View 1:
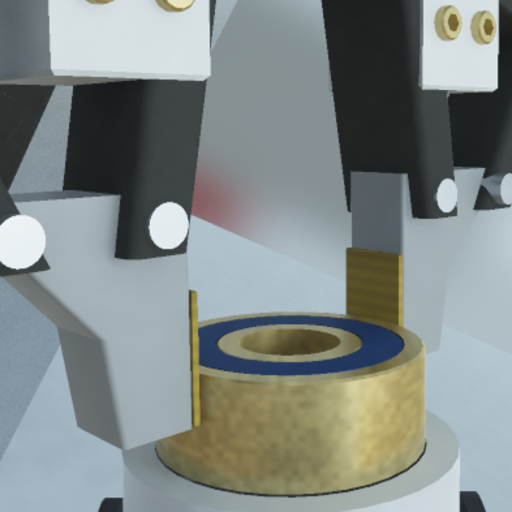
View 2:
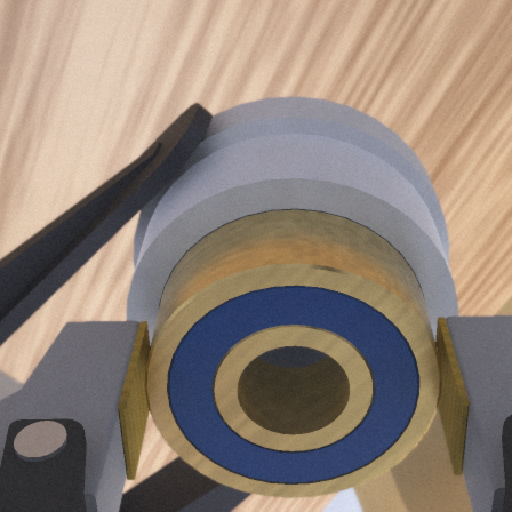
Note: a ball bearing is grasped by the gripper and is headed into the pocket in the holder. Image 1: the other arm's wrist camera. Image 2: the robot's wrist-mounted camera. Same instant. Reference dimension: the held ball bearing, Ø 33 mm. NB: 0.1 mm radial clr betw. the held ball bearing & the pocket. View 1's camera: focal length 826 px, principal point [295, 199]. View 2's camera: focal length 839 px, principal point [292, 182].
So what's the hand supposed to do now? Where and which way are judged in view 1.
It's lined up and straight, so guide it straight in.

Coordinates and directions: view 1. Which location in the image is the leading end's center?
[290, 435]

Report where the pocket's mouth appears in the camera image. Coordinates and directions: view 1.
[290, 437]

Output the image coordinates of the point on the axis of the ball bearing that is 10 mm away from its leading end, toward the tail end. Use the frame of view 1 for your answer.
[289, 356]

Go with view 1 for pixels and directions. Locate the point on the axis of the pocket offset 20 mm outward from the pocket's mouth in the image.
[289, 277]

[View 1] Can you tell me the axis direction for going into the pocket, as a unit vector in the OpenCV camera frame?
[0.01, 1.00, 0.09]

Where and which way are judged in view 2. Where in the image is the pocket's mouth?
[292, 327]

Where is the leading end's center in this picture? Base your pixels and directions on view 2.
[292, 327]

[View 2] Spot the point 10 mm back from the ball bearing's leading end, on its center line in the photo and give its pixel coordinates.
[293, 380]

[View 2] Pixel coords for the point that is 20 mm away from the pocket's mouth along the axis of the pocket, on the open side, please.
[294, 443]

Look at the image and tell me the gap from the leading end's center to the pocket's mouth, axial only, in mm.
0.2

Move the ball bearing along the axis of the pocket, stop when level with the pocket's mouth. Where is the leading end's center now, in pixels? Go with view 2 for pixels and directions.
[292, 326]

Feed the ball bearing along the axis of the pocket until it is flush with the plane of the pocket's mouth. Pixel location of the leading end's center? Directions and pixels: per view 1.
[290, 436]
